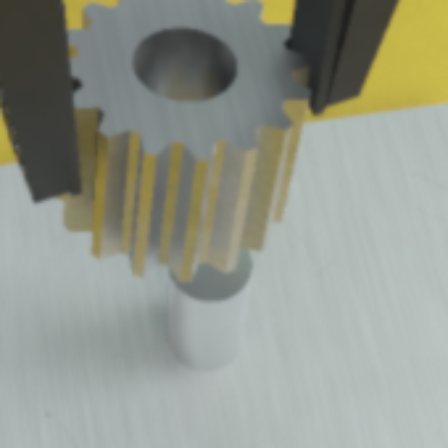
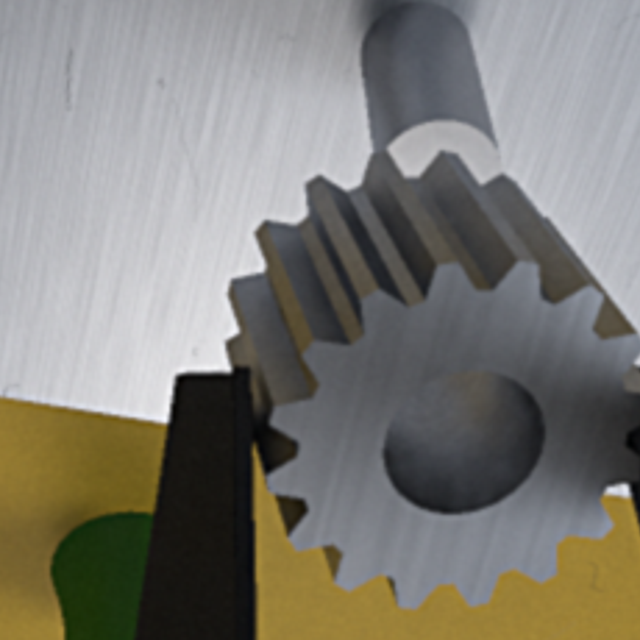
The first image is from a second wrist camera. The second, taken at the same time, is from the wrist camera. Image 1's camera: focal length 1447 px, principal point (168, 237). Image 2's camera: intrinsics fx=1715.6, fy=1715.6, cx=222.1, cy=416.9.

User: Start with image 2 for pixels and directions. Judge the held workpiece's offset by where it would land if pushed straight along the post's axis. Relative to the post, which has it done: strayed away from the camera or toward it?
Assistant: toward
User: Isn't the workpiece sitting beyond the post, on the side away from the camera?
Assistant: No
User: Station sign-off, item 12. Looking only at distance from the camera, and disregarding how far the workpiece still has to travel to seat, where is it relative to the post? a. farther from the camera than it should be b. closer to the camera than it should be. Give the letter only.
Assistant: b
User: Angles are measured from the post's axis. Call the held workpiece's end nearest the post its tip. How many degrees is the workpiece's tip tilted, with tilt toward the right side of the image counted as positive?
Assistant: -10°
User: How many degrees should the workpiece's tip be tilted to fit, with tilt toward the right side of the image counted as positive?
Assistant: 10°
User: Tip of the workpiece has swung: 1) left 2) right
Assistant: 1
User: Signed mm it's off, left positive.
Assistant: 5.8 mm
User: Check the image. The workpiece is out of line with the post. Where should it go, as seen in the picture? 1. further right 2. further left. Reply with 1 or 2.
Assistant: 1
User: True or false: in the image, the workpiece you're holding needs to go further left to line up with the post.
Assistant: False
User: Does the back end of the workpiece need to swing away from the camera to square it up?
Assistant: Yes
